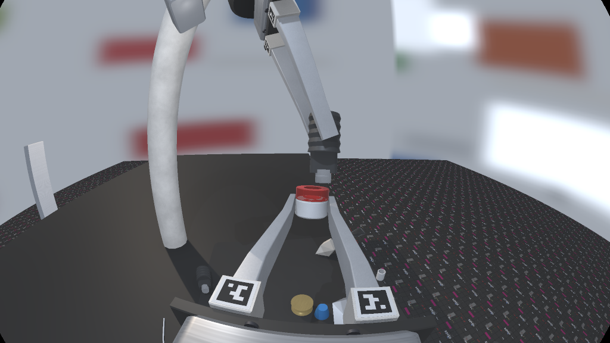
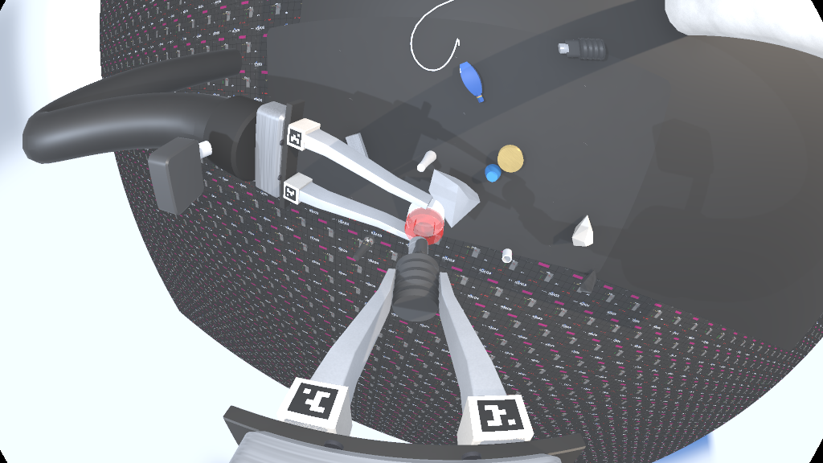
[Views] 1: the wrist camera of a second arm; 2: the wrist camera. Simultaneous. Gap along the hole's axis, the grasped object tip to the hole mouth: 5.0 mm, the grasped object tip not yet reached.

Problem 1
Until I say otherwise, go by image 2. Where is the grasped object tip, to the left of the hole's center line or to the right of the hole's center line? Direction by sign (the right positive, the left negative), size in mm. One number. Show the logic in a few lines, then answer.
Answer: Tip at [418, 243], hole at [423, 230]
Gap along the axis ≈ 5.0 mm
Pushed straight in, it lands at [419, 238]
Its miss has a component of 3.2 px to the left
Scale that way ≈ 1.38 px/mm
Offset = 3.2 / 1.38 = 2.3 mm
=> -2.3
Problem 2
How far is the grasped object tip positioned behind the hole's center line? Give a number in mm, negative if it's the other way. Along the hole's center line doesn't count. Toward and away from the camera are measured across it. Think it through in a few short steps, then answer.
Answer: Image 2: tip at [418, 243], hole at [423, 230]
Image 1: tip at [323, 182], hole at [312, 187]
Let g be the gap along the axis, d the offset away from image 2's camera, and s the offset to the right in image 2
s ≈ -2.3 mm
In image 2 it looks 9.4 mm out along the axis: 0.62 g + 0.78 d + 0.01 s = 9.4
In image 1 it looks 4.8 mm out along the axis: 0.99 g + 0.03 d + 0.15 s = 4.8
Solving: g = 5.0 mm, d = 8.1 mm
=> +8.1
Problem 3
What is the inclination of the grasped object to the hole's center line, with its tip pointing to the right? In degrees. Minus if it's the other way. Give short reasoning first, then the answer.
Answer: Tip at [418, 243]
50 mm back along its center line: [415, 297]
If it were straight, that would be at [409, 297]
The difference has a component of 6.4 px to the right
At about 1.68 px/mm, that's 6.4 / 1.68 = 3.8 mm
Its rear end leans asin(3.8 / 50) = 4° that way, so its tip points to the left
=> -4
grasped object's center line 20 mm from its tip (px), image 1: [323, 159]
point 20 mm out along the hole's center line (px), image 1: [314, 164]
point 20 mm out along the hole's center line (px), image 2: [420, 249]
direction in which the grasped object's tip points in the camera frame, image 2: [0.06, -0.61, 0.79]
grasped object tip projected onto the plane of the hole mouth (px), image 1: [322, 188]
